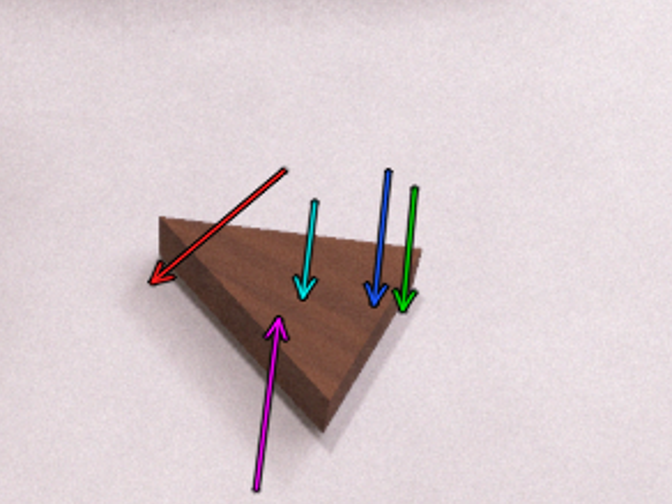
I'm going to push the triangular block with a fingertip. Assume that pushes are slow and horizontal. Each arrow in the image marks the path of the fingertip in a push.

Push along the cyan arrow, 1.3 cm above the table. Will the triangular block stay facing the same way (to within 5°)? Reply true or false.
true
